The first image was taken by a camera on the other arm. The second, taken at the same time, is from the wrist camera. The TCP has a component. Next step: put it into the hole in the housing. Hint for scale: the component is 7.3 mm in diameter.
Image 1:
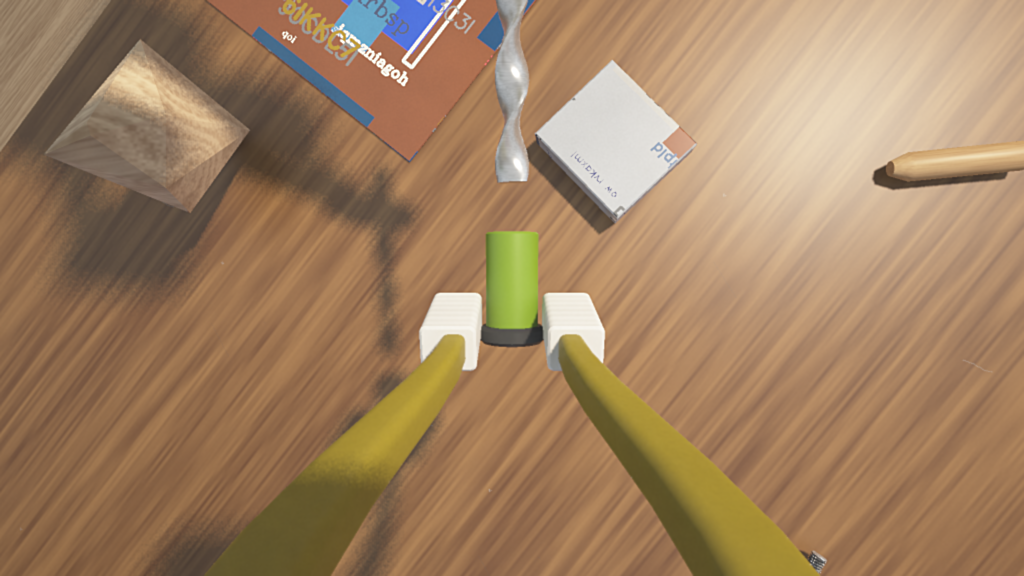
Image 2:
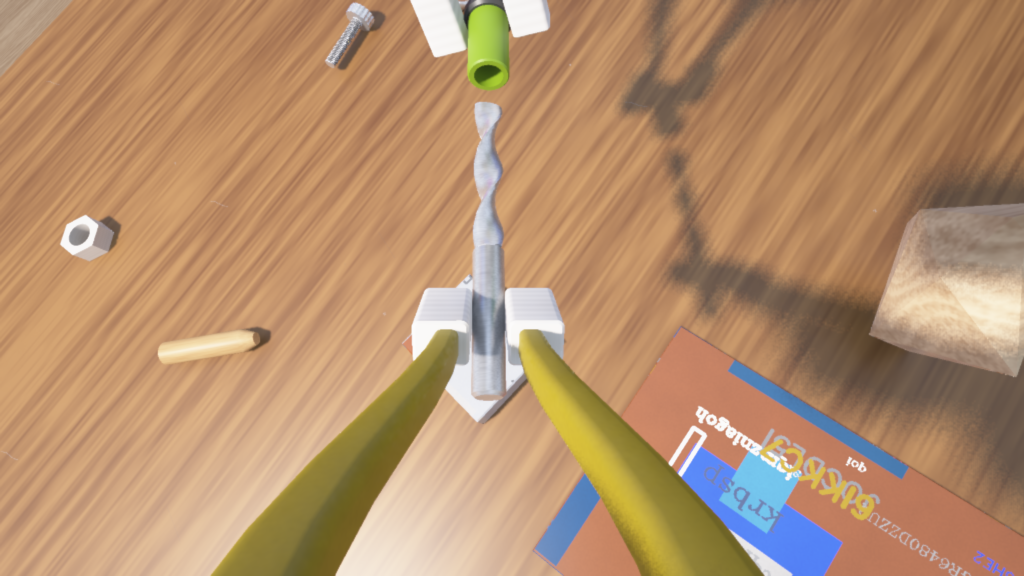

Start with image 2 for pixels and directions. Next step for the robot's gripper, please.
It's lined up and straight, so push it straight in.
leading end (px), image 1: (512, 182)
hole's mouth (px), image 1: (512, 232)
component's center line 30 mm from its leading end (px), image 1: (512, 38)
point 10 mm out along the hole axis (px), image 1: (512, 185)
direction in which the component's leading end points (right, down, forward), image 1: [0.00, 1.00, 0.08]
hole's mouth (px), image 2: (488, 76)
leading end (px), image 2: (488, 107)
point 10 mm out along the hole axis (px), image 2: (488, 104)
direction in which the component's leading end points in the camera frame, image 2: [-0.02, -0.91, 0.41]
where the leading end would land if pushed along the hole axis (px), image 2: (488, 76)
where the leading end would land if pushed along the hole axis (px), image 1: (512, 232)
